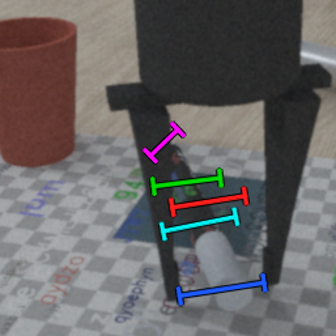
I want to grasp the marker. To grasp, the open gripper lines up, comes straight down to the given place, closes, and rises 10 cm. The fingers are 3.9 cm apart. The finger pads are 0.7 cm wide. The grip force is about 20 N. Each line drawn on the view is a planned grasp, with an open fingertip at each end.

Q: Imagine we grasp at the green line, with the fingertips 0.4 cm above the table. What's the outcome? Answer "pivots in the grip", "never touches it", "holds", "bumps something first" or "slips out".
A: holds
